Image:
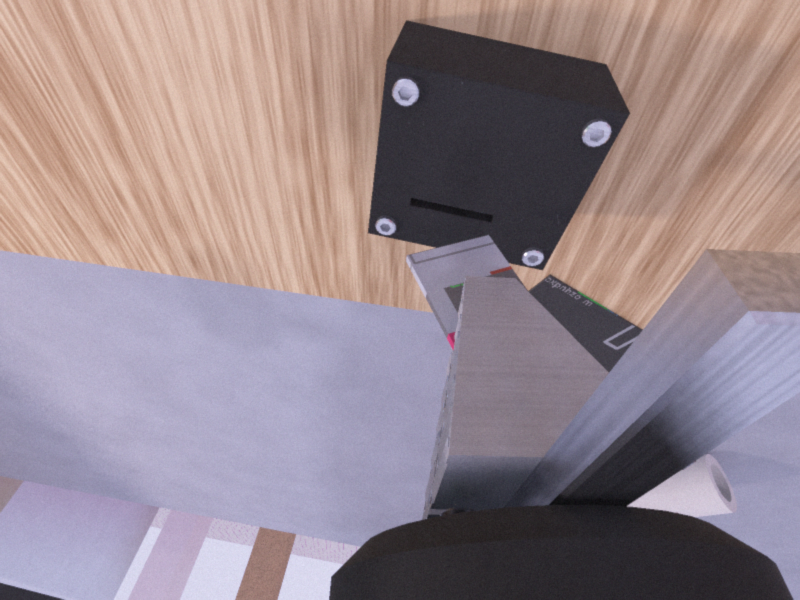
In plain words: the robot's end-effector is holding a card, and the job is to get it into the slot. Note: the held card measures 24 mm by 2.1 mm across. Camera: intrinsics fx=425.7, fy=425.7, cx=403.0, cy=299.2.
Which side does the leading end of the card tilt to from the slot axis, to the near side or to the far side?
Near side
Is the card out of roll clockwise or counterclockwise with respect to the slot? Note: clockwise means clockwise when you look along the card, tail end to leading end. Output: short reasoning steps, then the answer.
Across its leading end, its midline runs from [406, 257] to [487, 237]
Matched to the slot, that would run from [406, 254] to [486, 240]
So it's rolled about 5° counterclockwise
Final answer: Counterclockwise
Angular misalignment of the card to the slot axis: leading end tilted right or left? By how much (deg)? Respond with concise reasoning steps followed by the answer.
Leading end at [447, 247]
10 mm back along its center line: [464, 274]
If it were straight, that would be at [444, 272]
The difference has a component of 20.0 px right
At about 4.0 px/mm, that's 20.0 / 4.0 = 5.0 mm
Its tail end leans asin(5.0 / 10) = 30° that way, so its leading end points left
Final answer: 30° left
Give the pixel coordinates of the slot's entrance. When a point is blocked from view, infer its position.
[451, 210]
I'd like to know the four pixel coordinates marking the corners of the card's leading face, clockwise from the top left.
[406, 254], [488, 234], [486, 239], [405, 260]
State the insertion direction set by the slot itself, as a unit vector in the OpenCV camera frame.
[0.15, -0.73, 0.67]
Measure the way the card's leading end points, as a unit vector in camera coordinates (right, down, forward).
[-0.37, -0.76, 0.54]
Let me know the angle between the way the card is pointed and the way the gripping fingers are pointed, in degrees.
23
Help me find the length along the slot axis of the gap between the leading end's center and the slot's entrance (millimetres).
16.3
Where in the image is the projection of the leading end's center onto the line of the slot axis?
[447, 246]
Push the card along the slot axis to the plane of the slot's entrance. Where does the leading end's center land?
[452, 210]
